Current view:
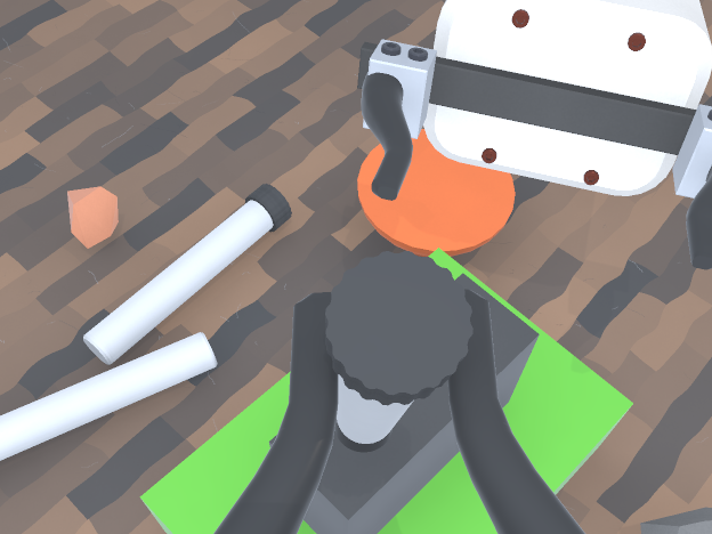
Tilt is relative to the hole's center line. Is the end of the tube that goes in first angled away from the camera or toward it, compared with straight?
away

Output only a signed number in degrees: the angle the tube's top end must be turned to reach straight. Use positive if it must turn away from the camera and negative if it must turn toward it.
17.3

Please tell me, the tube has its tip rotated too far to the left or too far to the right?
Too far to the left.

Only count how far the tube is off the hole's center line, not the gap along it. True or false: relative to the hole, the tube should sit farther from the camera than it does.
True
